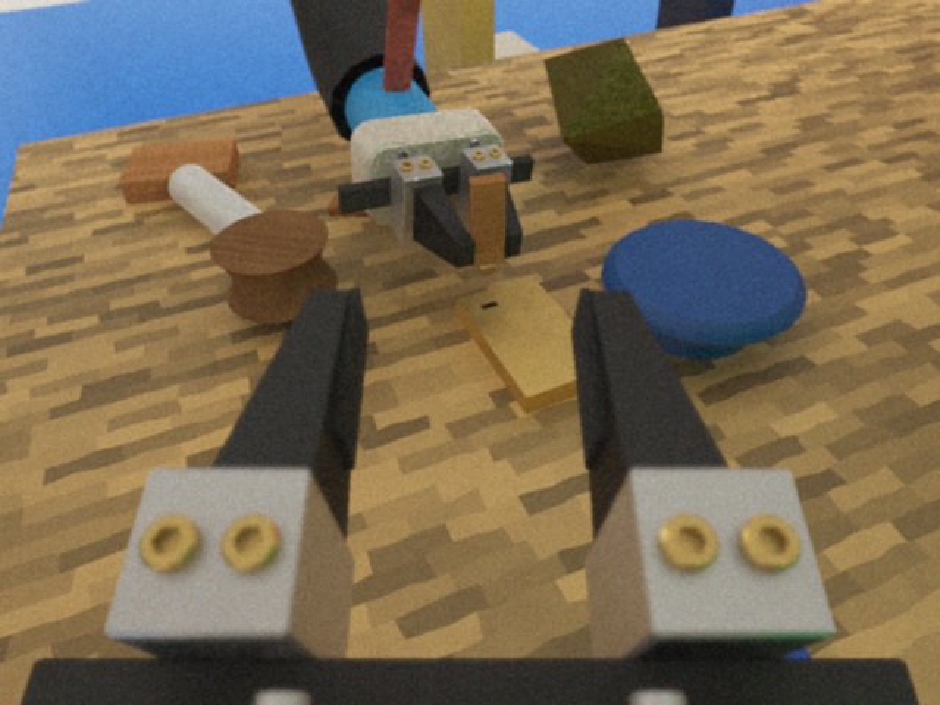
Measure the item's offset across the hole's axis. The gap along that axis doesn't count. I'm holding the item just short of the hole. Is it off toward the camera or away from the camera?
It's off away from the camera.
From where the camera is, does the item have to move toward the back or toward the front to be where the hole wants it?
front
